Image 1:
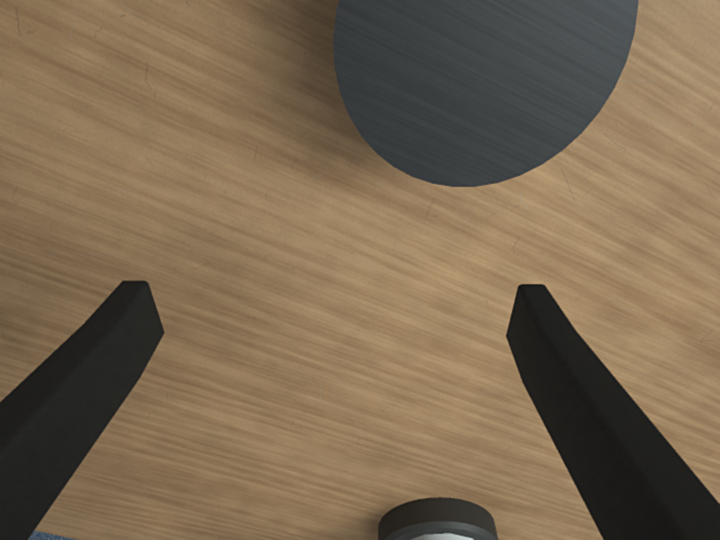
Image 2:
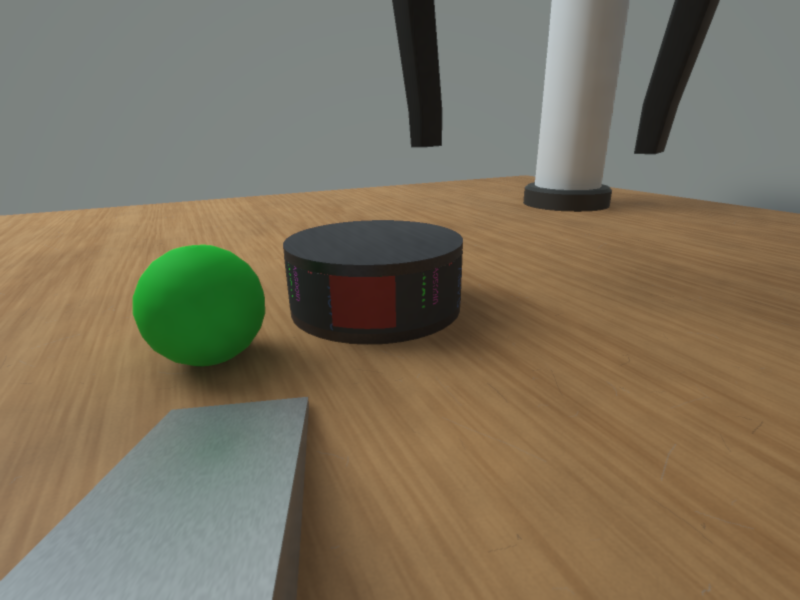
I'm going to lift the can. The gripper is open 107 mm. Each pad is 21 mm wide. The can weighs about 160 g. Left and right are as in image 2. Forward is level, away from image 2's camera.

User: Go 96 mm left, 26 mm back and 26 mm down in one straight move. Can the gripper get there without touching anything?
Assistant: Yes
